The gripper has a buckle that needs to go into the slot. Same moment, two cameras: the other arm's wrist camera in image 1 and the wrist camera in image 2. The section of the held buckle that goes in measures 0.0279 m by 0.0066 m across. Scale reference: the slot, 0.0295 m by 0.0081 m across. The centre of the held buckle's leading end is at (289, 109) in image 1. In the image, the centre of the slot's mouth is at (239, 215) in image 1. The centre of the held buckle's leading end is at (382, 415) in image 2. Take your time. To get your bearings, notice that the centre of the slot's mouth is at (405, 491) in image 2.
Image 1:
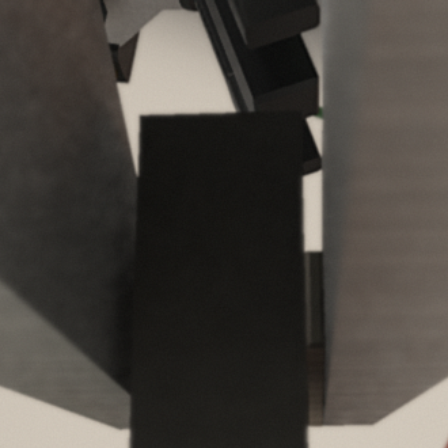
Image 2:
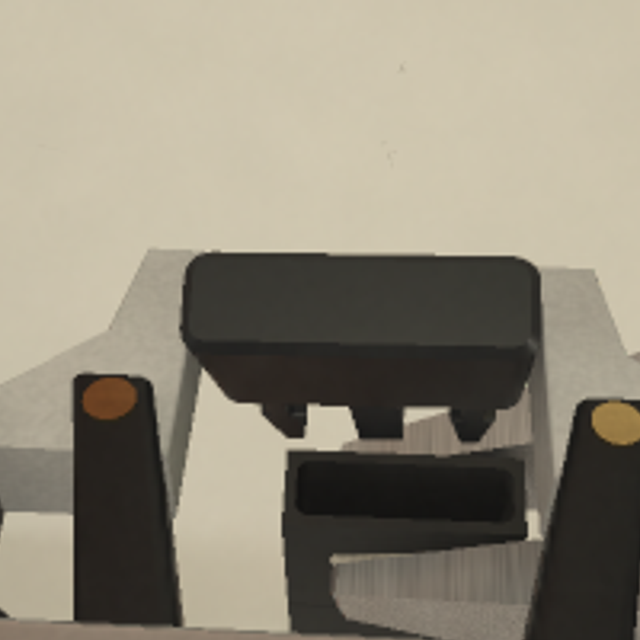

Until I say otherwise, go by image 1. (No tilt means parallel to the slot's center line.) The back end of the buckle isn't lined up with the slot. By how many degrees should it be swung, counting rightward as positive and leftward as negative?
+18°
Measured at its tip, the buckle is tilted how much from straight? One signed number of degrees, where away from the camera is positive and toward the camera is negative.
-5°
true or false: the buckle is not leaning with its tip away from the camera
true
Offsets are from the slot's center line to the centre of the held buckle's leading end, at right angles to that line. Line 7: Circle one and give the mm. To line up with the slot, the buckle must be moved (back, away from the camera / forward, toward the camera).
Forward, toward the camera, 3.4 mm
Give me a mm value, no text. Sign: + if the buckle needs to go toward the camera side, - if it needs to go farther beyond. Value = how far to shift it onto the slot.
3.4
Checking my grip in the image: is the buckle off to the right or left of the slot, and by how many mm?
Right, 4.6 mm
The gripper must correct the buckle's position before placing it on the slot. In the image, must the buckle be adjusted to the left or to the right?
To the left
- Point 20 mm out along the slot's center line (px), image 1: (239, 18)
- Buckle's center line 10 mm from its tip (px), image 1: (256, 29)
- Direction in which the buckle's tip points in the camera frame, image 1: [0.33, 0.90, -0.30]
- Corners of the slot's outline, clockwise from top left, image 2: (298, 460), (512, 468), (515, 523), (294, 514)
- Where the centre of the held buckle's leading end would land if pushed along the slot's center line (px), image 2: (379, 460)
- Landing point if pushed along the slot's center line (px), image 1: (291, 231)
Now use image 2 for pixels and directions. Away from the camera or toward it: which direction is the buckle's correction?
Toward the camera.
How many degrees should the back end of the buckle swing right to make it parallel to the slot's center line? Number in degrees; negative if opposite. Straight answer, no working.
3
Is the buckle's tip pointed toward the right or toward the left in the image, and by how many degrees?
Toward the right, 3°
